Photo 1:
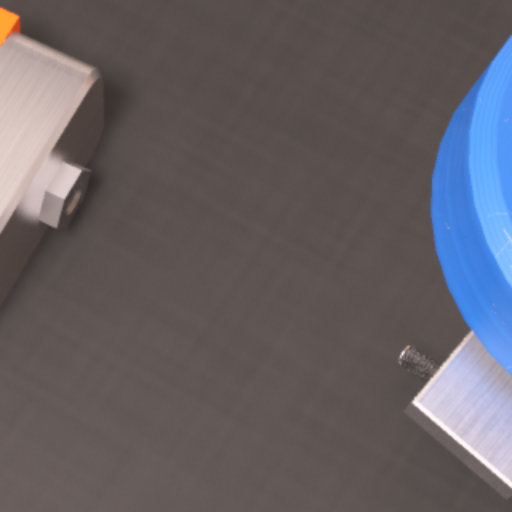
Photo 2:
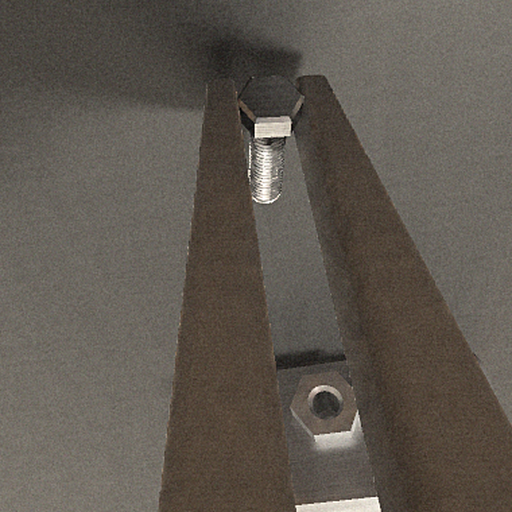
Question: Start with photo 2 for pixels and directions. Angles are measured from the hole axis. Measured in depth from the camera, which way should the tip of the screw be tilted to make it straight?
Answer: Toward the camera
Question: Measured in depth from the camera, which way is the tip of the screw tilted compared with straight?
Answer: Away from the camera
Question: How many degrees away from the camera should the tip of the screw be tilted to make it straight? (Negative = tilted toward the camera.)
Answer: -2°
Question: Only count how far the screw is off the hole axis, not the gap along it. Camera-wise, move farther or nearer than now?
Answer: Nearer
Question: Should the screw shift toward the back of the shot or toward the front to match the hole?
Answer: Toward the front
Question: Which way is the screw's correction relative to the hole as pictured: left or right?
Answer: Right
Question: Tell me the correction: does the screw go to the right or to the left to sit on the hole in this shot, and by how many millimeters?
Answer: To the right, 2 millimeters
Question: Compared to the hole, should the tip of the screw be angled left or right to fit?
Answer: Right.
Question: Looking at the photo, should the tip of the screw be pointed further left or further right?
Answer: It should be pointed further right.
